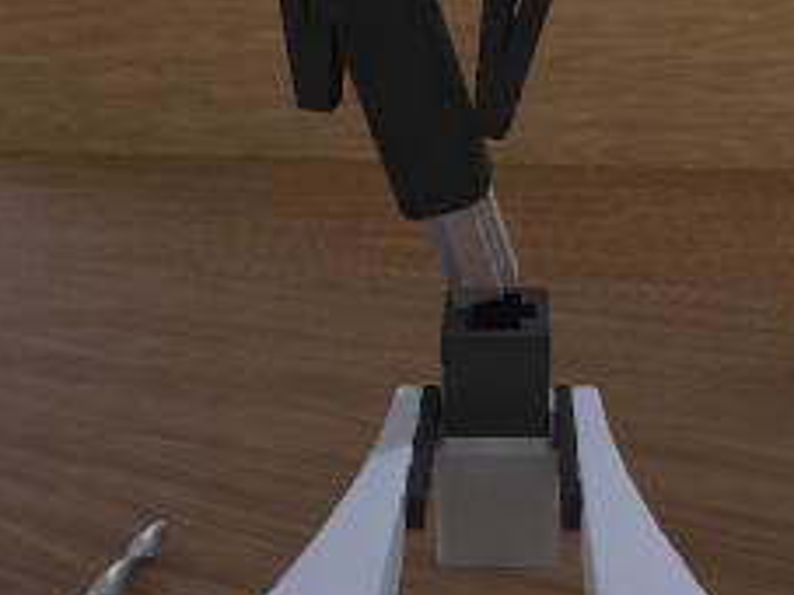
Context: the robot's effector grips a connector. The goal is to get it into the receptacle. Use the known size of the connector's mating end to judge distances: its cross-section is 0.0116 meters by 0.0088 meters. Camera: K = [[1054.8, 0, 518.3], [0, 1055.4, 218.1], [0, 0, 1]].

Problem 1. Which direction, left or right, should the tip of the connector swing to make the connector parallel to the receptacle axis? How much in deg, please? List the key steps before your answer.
Tip at (481, 286)
30 mm back along its center line: (414, 91)
If it were straight, that would be at (479, 81)
The difference has a component of 65.1 px left
At about 7.51 px/mm, that's 65.1 / 7.51 = 8.7 mm
Its rear end leans asin(8.7 / 30) = 17° that way, so its tip points right
Answer: 17° left
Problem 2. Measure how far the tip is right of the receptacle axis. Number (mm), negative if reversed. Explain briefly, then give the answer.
Tip at (481, 286), receptacle at (496, 310)
Gap along the axis ≈ 2.2 mm
Pushed straight in, it lands at (482, 300)
Its miss has a component of 14.3 px left
Scale that way ≈ 7.01 px/mm
Offset = 14.3 / 7.01 = 2.0 mm
Answer: -2.0
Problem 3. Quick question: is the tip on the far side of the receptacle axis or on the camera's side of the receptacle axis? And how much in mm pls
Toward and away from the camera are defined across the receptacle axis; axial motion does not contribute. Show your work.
Tip at (481, 286), receptacle at (496, 310)
Gap along the axis ≈ 2.2 mm
Pushed straight in, it lands at (482, 300)
Its miss has a component of 10.2 px away from the camera
Scale that way ≈ 3.04 px/mm
Offset = 10.2 / 3.04 = 3.4 mm
Answer: 3.4 mm to the far side
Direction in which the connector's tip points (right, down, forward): [0.29, 0.89, 0.36]
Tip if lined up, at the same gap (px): (496, 296)
